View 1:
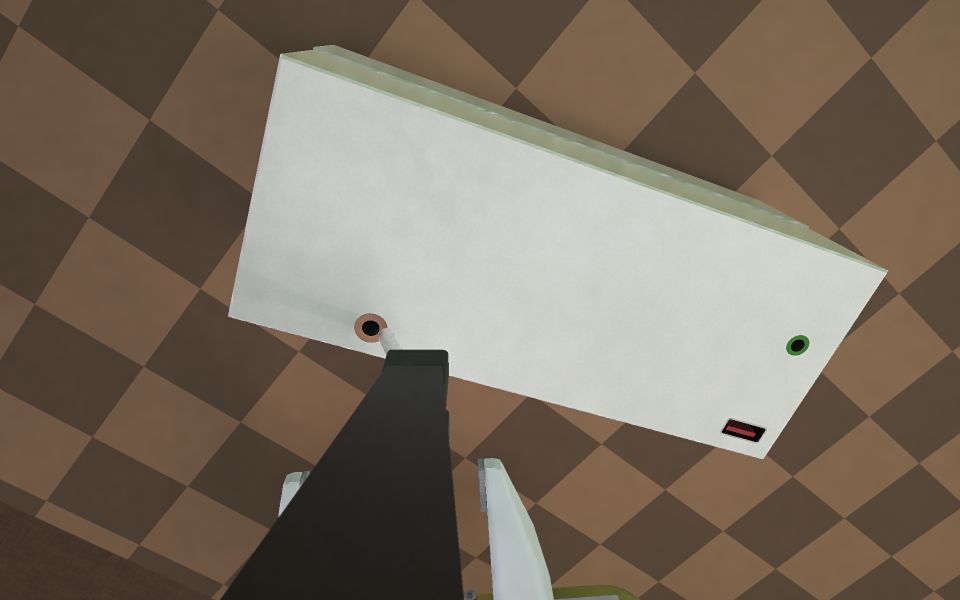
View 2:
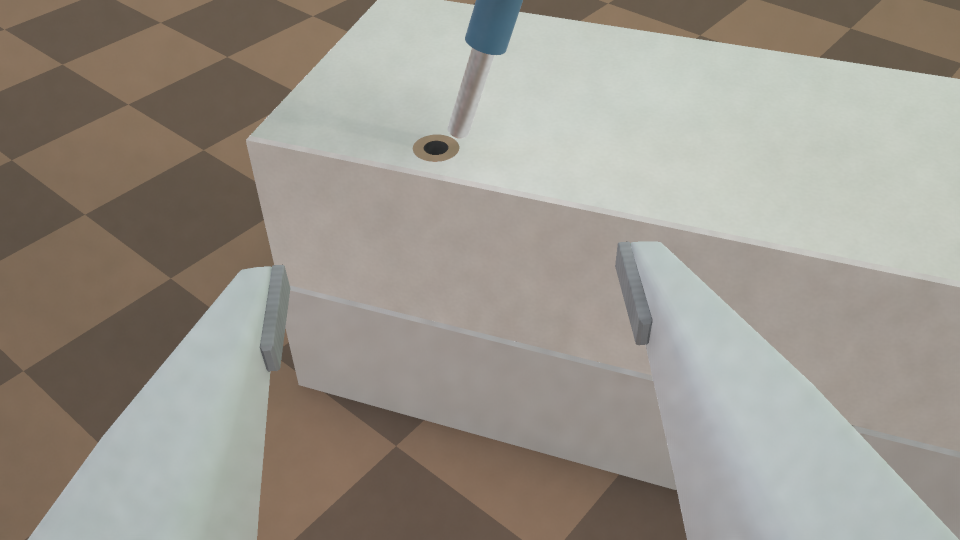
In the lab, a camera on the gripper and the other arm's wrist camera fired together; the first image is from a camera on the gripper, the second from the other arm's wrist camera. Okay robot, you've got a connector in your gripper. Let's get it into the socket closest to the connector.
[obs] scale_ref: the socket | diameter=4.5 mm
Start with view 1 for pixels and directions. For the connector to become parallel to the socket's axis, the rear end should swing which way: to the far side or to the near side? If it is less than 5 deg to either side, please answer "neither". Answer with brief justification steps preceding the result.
Leading end at [385, 334]
10 mm back along its center line: [393, 350]
If it were straight, that would be at [381, 354]
The difference has a component of 4.4 px to the near side
At about 3.67 px/mm, that's 4.4 / 3.67 = 1.2 mm
Its rear end leans asin(1.2 / 10) = 7° that way, so its leading end points to the far side
Final answer: far side
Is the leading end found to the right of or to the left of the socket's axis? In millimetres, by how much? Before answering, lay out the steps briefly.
Leading end at [385, 334], socket at [370, 328]
Gap along the axis ≈ 3.2 mm
Pushed straight in, it lands at [386, 328]
Its miss has a component of 15.2 px right
Scale that way ≈ 3.93 px/mm
Offset = 15.2 / 3.93 = 3.9 mm
Final answer: right, 3.9 mm
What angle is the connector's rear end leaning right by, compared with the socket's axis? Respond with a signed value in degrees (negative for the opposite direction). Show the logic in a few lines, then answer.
Leading end at [385, 334]
10 mm back along its center line: [393, 350]
If it were straight, that would be at [381, 354]
The difference has a component of 11.1 px right
At about 4.24 px/mm, that's 11.1 / 4.24 = 2.6 mm
Its rear end leans asin(2.6 / 10) = 15° that way, so its leading end points left
Final answer: 15
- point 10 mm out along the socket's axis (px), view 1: [366, 346]
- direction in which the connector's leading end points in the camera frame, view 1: [-0.34, -0.34, 0.87]
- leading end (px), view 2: [457, 134]
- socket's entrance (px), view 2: [436, 148]
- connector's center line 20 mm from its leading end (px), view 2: [489, 33]
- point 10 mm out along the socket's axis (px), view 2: [433, 100]
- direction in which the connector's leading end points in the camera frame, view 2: [-0.28, 0.74, 0.62]
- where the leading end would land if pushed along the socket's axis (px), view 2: [457, 148]
